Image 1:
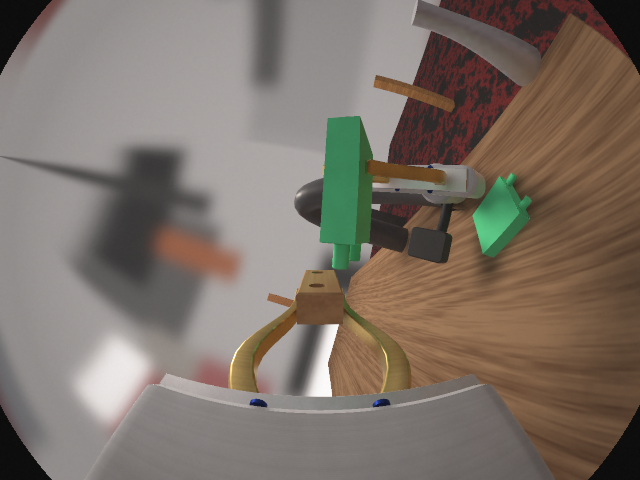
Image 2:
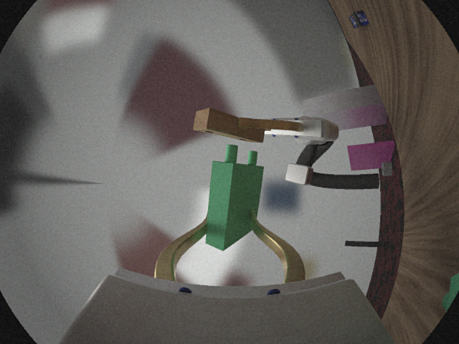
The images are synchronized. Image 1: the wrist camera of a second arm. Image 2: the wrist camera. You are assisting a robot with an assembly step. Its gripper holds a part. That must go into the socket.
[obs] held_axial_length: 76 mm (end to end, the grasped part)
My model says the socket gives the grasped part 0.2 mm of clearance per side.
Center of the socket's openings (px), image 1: [317, 278]
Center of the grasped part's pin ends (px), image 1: [348, 264]
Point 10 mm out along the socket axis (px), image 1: [317, 261]
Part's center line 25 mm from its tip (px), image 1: [350, 221]
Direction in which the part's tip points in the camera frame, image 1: [-0.06, 1.00, 0.04]
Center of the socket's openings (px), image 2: [228, 136]
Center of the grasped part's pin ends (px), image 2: [244, 148]
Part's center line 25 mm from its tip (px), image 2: [240, 178]
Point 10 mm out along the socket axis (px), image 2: [226, 147]
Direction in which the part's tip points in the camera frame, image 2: [0.11, -0.99, -0.06]
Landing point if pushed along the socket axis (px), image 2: [245, 137]
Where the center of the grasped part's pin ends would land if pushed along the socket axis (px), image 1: [347, 279]
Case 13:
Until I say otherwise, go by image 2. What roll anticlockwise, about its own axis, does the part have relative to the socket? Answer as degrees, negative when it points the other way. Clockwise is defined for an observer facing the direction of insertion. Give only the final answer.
-19
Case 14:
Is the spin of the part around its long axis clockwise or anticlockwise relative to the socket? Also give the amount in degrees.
Clockwise, 19°
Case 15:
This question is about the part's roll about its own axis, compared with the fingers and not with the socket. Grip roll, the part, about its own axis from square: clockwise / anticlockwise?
Anticlockwise
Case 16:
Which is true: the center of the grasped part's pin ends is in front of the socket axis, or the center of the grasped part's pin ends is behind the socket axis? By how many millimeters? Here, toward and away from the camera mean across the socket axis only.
In front, 10.8 mm
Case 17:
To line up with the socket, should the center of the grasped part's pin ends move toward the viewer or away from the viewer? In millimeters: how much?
Away, 10.8 mm
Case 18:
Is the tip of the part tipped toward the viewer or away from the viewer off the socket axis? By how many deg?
Away, 3°
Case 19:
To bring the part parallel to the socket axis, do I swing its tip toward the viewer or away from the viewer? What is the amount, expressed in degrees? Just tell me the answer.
Toward, 3°
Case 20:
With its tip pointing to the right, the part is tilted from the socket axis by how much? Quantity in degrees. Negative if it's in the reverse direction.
-2
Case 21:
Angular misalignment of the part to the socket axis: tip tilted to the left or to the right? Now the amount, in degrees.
Left, 2°
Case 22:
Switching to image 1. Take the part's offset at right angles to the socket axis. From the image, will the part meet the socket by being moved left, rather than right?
Yes
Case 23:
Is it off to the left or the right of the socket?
right
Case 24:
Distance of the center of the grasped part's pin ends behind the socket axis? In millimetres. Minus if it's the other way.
-3.5
